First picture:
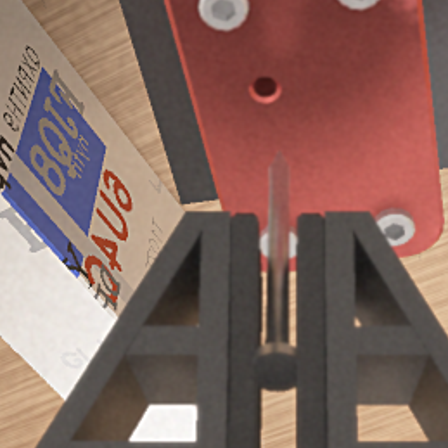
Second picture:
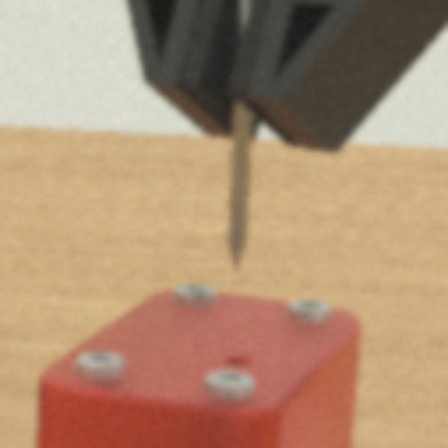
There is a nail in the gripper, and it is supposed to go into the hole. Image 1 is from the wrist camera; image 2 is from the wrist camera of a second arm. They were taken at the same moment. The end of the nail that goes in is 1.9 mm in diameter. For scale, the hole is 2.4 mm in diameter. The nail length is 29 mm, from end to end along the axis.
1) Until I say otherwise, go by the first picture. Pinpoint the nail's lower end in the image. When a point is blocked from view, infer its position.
(279, 151)

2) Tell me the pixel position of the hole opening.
(265, 89)

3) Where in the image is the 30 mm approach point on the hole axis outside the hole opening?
(258, 300)

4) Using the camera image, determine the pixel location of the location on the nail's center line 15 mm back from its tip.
(278, 252)

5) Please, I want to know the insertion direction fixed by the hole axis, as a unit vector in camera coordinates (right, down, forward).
[0.00, -0.67, 0.74]

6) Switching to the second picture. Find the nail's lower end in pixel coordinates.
(236, 269)

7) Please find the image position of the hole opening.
(238, 360)

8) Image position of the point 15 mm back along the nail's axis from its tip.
(243, 116)

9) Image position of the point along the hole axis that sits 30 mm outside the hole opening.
(258, 50)

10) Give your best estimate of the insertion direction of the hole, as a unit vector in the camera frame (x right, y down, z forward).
[-0.05, 0.97, 0.25]

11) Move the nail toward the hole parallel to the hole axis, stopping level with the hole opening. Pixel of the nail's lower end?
(231, 354)

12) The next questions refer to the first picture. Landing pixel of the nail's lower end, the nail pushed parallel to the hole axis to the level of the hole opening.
(280, 100)

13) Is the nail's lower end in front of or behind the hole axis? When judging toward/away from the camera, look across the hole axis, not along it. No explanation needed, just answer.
Behind

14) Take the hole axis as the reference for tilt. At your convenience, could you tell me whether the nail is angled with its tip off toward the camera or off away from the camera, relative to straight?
Away

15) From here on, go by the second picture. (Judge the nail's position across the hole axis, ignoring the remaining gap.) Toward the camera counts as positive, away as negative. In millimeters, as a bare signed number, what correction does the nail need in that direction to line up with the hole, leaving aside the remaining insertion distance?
1.8

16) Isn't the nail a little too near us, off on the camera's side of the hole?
No
